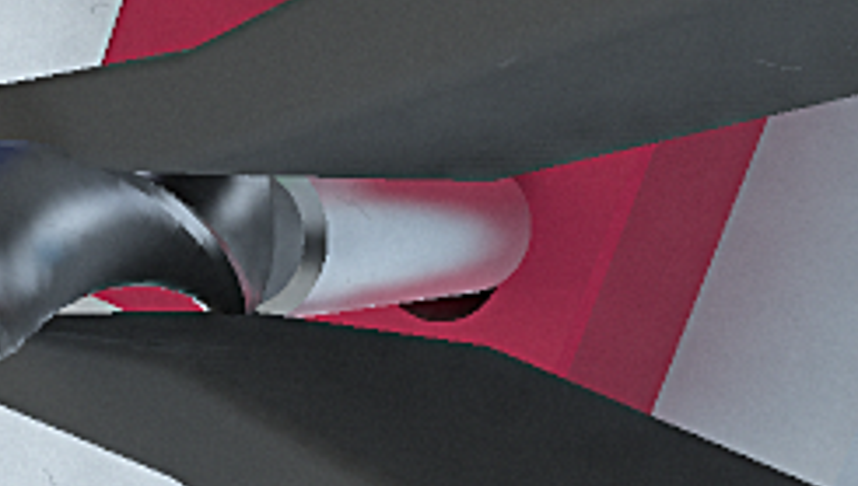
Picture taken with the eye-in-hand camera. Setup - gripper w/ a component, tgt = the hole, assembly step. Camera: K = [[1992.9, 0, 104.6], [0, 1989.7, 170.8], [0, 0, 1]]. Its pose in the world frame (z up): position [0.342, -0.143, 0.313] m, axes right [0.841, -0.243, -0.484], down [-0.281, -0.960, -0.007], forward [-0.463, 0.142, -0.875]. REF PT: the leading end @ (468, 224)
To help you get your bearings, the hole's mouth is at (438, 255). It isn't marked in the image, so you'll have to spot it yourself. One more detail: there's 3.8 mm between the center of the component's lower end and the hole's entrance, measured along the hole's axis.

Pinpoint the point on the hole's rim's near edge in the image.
(503, 251)
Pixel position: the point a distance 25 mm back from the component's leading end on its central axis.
(365, 230)
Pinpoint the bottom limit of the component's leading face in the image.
(473, 278)
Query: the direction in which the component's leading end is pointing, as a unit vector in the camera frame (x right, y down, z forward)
[0.48, 0.01, 0.88]
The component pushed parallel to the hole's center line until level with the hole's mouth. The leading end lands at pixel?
(482, 224)
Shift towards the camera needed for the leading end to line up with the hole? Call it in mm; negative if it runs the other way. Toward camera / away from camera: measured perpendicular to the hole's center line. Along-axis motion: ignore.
-4
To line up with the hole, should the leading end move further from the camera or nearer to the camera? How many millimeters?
further, 4 mm
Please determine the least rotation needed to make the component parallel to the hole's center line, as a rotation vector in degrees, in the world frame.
[0, 0, 0]
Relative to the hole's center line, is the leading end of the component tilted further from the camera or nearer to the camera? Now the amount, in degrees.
0°
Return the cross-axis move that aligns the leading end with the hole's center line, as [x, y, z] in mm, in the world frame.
[-4.8, -1.7, 0.0]
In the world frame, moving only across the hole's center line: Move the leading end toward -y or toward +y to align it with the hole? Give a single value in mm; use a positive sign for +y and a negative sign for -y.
-2
